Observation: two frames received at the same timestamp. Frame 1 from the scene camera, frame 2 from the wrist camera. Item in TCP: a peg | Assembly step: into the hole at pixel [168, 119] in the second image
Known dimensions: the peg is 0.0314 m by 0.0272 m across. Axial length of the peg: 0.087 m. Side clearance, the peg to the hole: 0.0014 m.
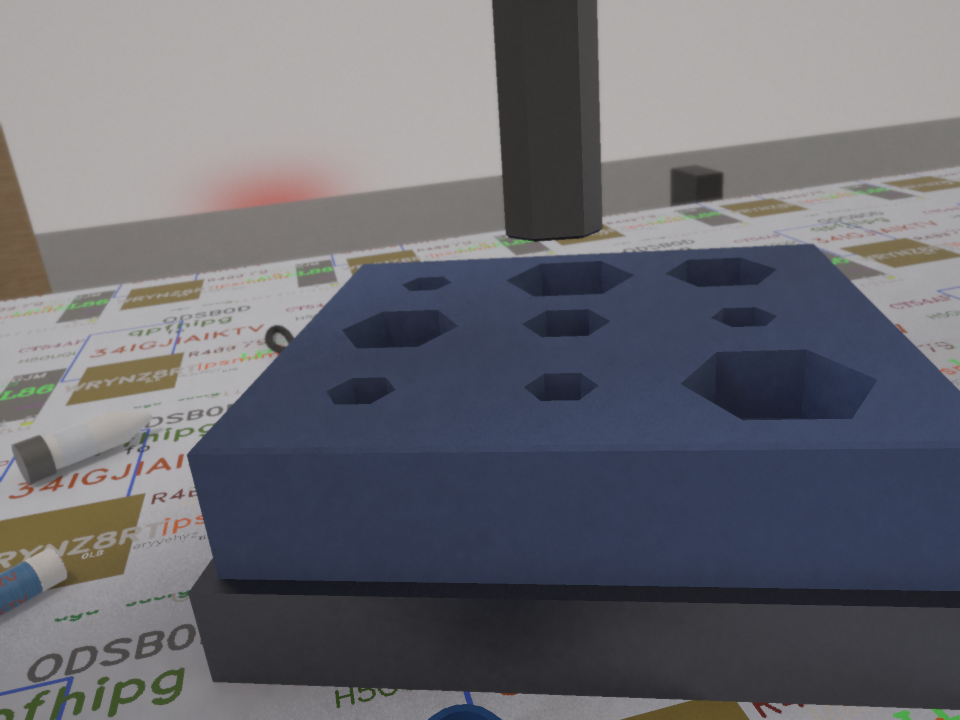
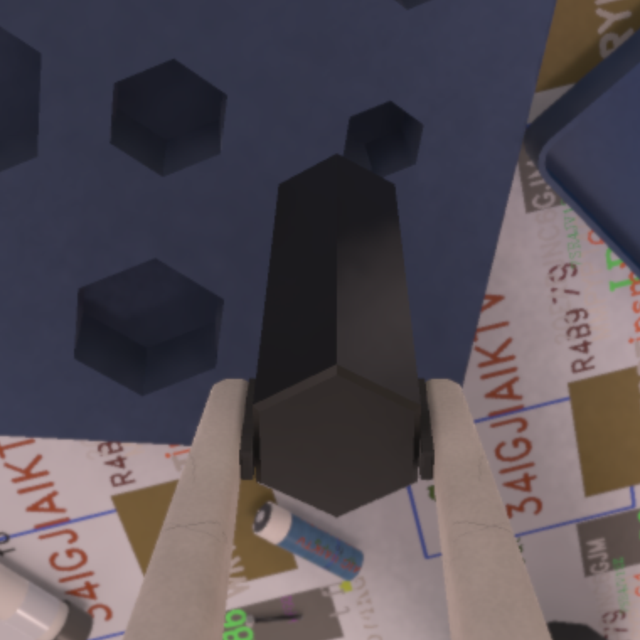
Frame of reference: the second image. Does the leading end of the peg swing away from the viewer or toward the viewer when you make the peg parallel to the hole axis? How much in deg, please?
Toward, 1.1 degrees
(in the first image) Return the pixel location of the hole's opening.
(566, 322)
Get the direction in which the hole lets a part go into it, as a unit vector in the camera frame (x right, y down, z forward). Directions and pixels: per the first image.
[0.08, 0.92, 0.39]
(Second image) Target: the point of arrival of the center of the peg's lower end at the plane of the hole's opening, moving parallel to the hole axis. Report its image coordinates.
(319, 137)
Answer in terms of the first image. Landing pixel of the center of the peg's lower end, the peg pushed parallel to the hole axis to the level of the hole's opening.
(560, 364)
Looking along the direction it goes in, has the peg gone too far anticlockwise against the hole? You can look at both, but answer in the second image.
Yes
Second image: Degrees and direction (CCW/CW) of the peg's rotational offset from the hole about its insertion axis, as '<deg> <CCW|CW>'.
8.7 CCW
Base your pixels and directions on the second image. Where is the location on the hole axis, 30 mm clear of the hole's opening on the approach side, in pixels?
(163, 165)
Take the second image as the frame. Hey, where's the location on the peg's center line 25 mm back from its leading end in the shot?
(336, 263)
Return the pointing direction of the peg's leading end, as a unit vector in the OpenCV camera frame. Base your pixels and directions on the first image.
[0.07, 0.96, 0.29]
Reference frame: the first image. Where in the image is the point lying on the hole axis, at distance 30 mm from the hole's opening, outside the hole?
(562, 248)
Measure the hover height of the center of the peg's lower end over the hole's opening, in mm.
46 mm
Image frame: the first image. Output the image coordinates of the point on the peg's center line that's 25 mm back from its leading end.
(551, 154)
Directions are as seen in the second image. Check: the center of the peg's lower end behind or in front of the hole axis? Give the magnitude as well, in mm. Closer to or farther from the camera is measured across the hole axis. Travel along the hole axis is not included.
Behind, 8 mm
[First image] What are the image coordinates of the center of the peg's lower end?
(554, 234)
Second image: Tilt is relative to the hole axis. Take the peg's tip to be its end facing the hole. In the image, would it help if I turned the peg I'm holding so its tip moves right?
No
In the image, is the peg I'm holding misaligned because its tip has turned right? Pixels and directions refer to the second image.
Yes
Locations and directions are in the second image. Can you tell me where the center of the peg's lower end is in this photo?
(336, 212)
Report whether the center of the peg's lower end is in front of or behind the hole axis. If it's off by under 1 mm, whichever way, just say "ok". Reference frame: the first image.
In front
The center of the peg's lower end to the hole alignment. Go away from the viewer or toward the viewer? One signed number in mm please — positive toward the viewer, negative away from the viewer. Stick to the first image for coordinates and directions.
-41
